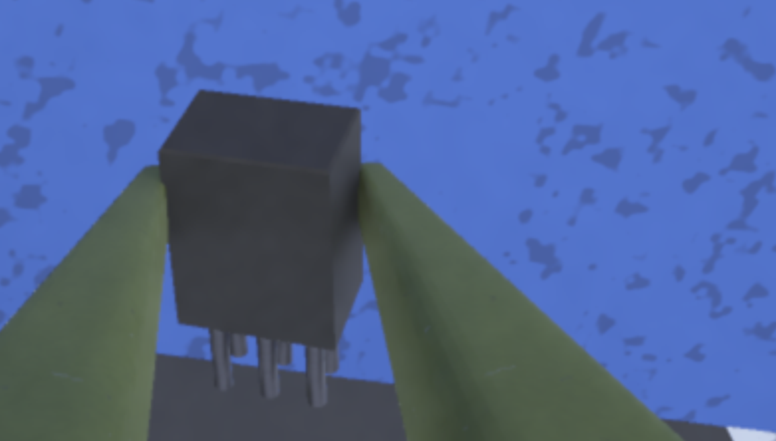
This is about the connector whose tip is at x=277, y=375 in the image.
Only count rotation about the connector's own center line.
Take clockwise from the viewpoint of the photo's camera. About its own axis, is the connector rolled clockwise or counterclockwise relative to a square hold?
Clockwise

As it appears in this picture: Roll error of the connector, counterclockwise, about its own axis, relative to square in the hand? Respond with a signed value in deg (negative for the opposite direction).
-19.0
